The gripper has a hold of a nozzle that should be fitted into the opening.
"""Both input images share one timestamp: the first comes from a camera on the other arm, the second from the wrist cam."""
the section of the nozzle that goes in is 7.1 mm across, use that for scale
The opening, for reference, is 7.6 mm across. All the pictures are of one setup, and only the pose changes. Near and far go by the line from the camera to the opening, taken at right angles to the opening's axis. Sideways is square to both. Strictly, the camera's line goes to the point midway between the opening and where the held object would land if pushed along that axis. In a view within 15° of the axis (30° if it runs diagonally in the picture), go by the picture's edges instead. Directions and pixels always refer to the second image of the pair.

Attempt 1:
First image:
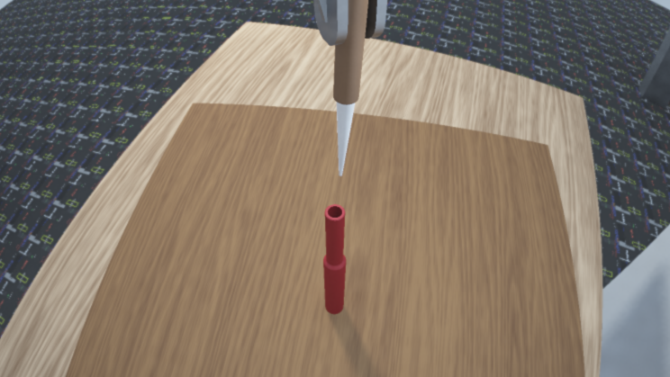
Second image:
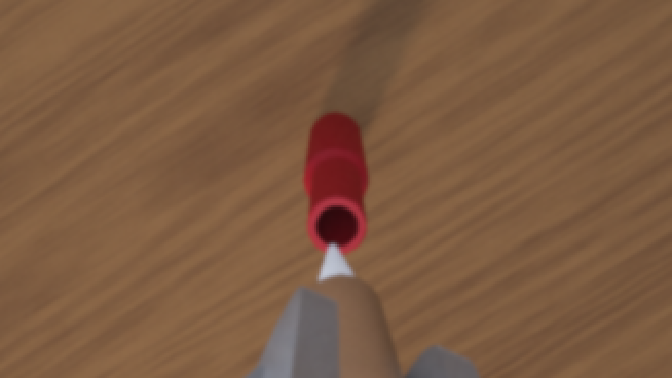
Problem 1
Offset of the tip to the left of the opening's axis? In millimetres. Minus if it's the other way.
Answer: 0.8
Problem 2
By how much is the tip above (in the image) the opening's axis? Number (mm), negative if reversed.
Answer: 2.6
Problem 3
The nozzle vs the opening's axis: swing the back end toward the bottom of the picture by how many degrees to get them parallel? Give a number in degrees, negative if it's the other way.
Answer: 3.4
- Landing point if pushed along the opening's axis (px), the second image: [332, 211]

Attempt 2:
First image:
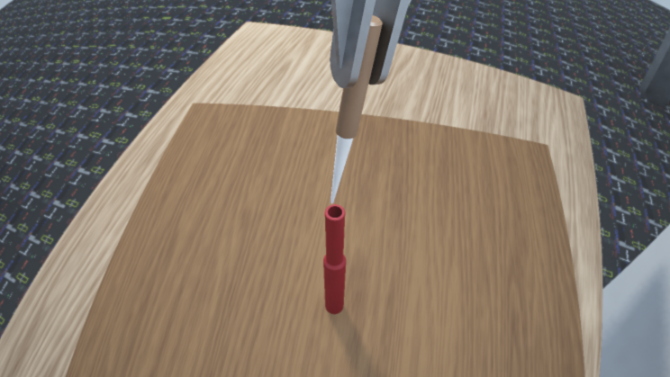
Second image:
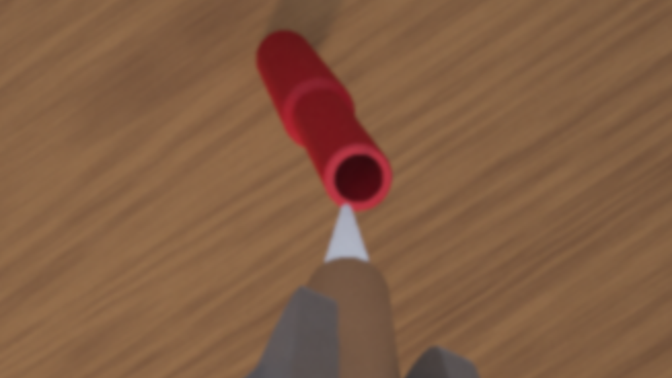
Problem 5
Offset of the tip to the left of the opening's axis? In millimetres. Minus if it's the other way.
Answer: 3.9
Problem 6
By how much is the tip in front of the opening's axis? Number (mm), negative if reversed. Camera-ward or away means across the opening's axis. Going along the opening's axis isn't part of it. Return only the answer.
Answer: -2.5
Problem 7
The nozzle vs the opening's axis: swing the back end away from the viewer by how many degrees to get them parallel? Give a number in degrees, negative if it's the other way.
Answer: 6.9
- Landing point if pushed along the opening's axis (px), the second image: [344, 205]

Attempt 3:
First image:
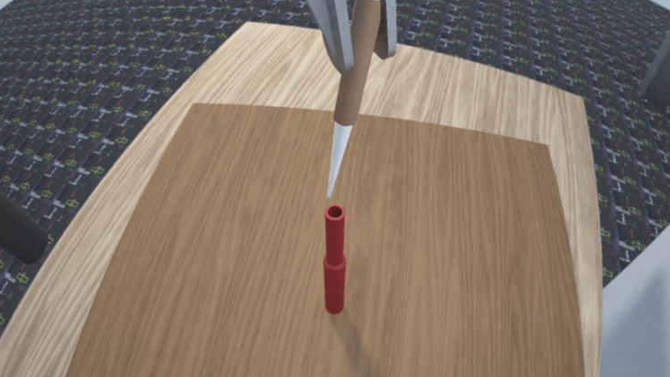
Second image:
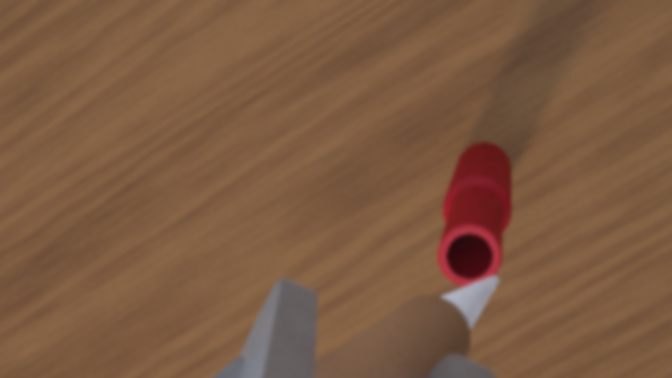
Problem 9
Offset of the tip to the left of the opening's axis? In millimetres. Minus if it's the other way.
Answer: -4.1
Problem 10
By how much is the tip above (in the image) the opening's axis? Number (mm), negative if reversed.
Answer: -0.5
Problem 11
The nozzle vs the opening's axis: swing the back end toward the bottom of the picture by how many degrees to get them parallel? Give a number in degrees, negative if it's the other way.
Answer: 3.9
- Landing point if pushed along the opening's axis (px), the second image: [495, 259]
